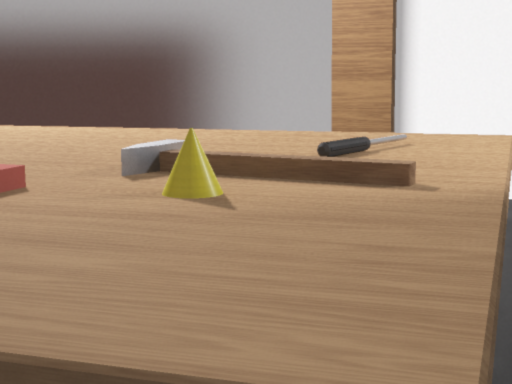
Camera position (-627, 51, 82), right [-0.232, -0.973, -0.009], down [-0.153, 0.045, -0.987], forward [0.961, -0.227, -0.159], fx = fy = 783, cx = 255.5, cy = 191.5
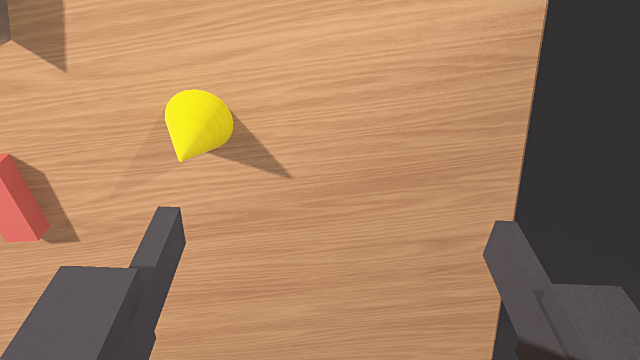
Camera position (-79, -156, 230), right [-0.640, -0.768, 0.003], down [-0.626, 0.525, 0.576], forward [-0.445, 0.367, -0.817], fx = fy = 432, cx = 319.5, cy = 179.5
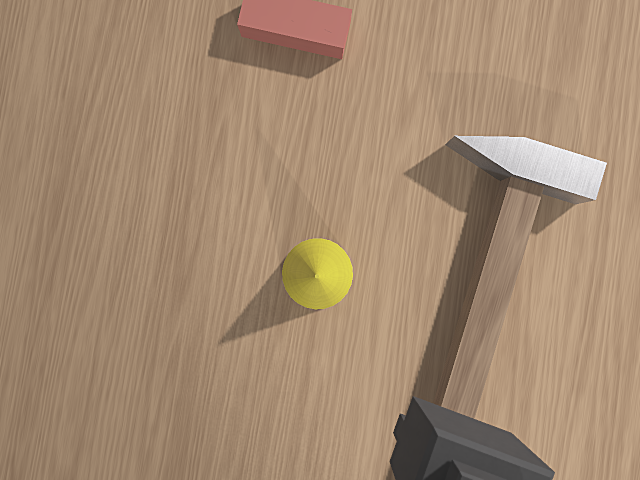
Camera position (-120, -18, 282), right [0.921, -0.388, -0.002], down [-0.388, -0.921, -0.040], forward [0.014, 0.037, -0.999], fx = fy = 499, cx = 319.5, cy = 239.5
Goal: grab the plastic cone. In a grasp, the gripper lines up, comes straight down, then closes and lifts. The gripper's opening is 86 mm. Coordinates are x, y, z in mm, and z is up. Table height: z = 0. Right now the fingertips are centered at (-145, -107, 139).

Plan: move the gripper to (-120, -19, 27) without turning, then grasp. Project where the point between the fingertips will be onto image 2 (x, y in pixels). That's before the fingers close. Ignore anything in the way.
(174, 144)

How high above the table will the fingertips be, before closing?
27 mm

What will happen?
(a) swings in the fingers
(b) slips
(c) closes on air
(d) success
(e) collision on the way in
d
